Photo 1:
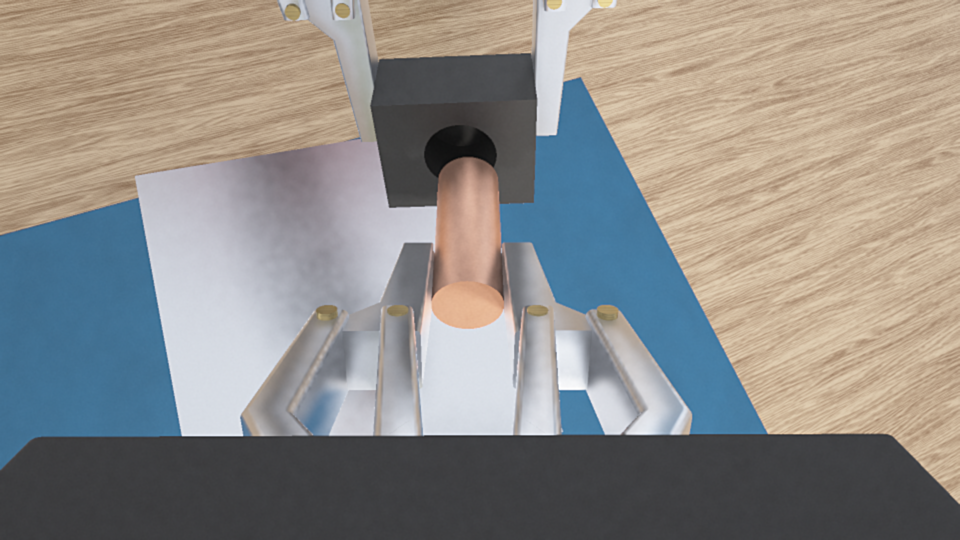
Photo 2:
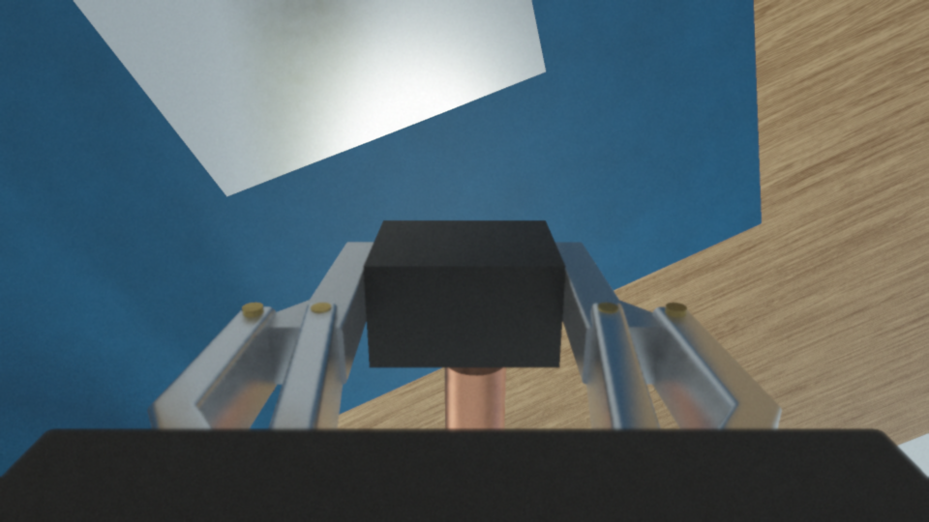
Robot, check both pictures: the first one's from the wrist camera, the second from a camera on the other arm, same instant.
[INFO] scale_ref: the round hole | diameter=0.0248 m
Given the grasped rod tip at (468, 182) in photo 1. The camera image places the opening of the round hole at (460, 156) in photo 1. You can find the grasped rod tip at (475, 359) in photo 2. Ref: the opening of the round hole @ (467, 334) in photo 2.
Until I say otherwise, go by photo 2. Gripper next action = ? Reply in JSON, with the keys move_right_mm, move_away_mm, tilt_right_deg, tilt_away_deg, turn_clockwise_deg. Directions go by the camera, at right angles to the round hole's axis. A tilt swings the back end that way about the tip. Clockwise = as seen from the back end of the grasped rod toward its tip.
{"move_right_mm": -2.5, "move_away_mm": -2.8, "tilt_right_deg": 0, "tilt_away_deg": 0, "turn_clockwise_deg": 0}
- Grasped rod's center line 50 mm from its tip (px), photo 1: (467, 294)
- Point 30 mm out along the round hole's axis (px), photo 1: (459, 214)
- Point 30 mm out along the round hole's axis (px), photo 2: (467, 416)
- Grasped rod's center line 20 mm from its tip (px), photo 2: (474, 413)
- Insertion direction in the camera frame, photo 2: [0.00, -0.94, -0.35]
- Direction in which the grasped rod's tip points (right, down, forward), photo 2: [0.00, -0.94, -0.34]
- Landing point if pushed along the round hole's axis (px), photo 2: (475, 329)
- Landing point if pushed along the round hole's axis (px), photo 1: (468, 162)
